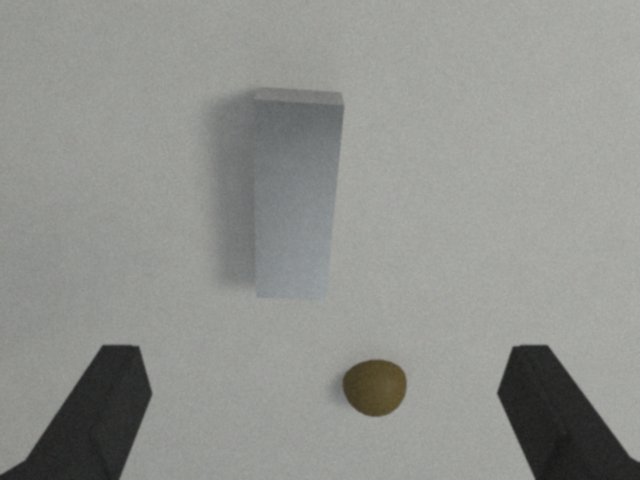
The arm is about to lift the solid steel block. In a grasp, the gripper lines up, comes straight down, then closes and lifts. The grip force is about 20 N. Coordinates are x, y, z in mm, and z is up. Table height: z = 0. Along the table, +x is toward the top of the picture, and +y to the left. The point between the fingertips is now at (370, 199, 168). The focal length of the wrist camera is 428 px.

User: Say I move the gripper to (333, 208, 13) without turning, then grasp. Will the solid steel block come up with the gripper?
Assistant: Yes.

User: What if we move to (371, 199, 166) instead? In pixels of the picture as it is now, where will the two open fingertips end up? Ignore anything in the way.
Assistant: (149, 362) and (501, 362)

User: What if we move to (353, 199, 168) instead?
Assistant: (160, 414) and (489, 413)
